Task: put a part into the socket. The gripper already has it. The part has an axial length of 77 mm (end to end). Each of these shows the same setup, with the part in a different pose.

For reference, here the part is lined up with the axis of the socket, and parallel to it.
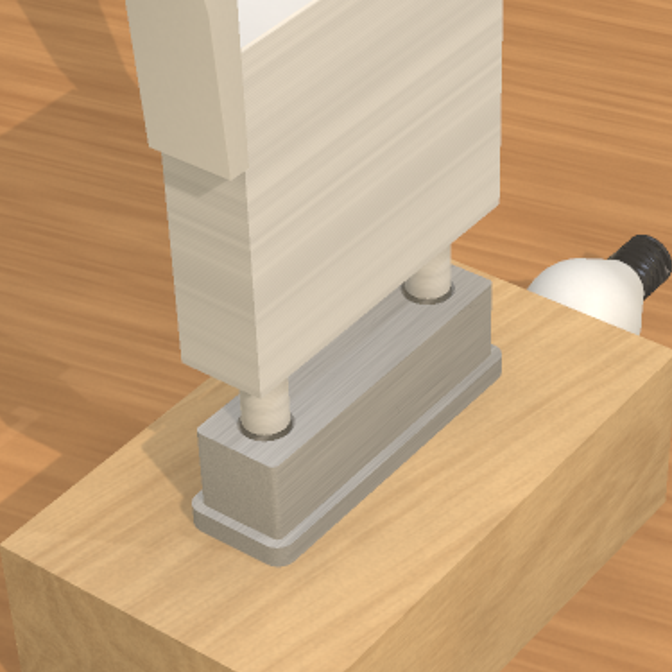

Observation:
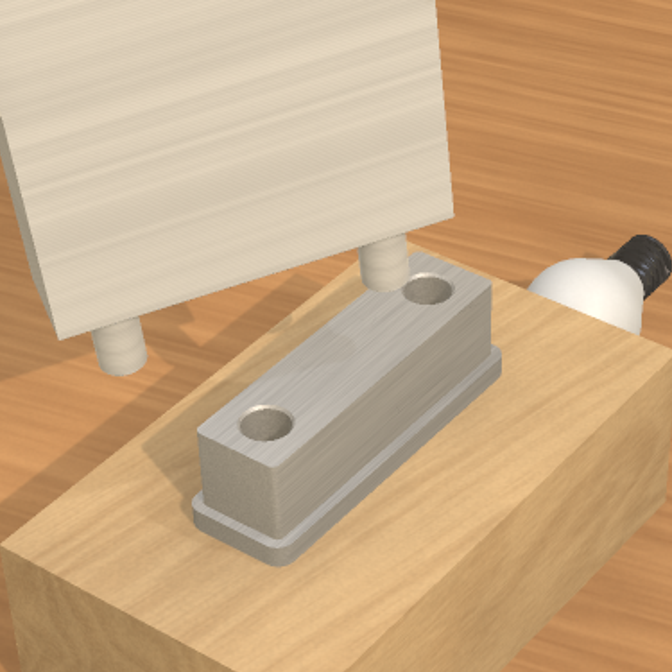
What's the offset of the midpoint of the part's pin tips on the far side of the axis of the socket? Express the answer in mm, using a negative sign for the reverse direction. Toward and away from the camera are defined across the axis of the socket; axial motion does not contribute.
-7.9

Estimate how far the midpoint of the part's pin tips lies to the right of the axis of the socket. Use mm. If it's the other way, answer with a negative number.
-15.5

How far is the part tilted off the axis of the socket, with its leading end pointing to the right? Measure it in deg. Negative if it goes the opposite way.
4
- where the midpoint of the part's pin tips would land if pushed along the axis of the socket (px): [260, 386]
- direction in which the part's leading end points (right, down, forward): [0.10, 0.69, 0.72]
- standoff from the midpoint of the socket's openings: 14.1 mm
